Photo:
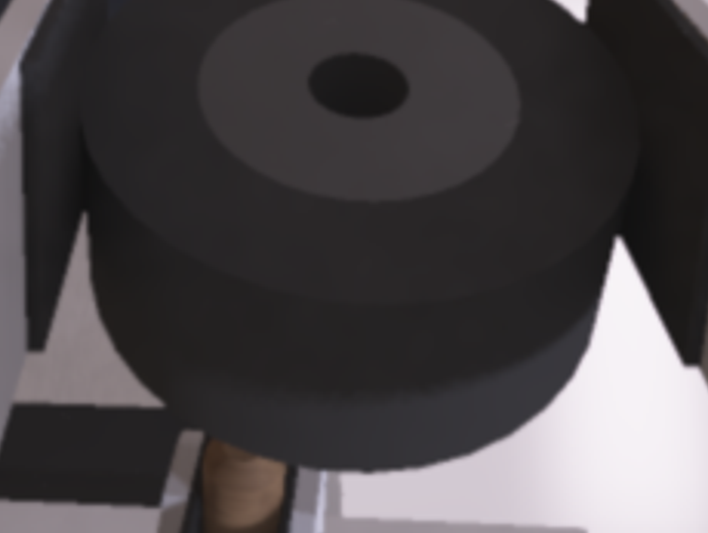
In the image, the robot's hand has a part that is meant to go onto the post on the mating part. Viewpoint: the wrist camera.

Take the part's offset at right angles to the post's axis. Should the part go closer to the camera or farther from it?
Farther
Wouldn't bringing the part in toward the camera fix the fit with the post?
No
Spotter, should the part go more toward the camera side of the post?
No
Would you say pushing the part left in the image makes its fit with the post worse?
No
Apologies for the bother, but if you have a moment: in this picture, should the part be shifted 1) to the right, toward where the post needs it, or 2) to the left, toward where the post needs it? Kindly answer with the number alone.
2
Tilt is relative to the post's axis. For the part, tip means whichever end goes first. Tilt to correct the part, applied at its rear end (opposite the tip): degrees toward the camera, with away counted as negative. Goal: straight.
-9°
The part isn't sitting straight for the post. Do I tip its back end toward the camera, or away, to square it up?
Away
